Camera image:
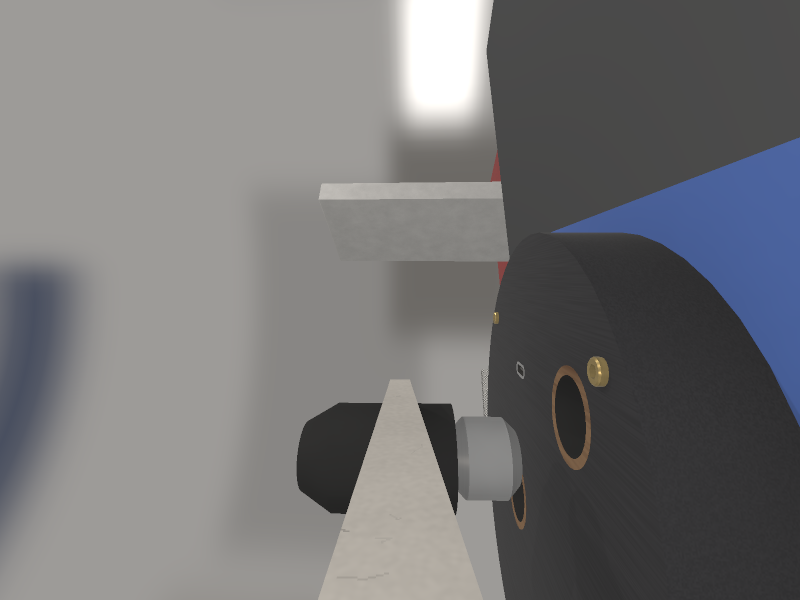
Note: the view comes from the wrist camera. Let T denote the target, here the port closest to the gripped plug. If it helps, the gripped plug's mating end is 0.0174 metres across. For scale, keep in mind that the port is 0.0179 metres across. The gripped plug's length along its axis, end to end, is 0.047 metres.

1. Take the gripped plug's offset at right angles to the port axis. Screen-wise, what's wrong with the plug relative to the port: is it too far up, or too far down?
It's too far down on the screen.
